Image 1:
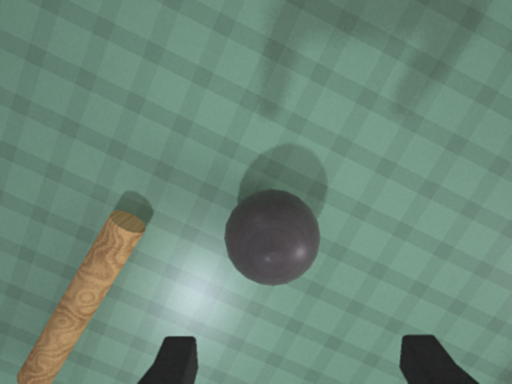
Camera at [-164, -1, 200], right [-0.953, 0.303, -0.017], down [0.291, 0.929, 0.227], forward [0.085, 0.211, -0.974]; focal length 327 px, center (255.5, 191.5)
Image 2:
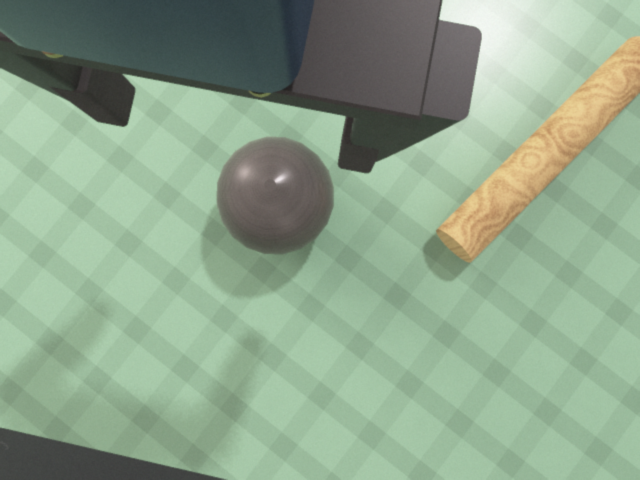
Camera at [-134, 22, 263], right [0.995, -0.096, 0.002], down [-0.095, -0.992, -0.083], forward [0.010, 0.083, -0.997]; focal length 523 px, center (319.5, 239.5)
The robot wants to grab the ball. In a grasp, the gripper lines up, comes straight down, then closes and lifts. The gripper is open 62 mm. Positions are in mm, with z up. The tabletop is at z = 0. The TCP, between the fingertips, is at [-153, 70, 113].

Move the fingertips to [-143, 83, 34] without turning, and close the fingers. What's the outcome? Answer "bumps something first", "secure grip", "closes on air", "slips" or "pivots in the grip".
slips
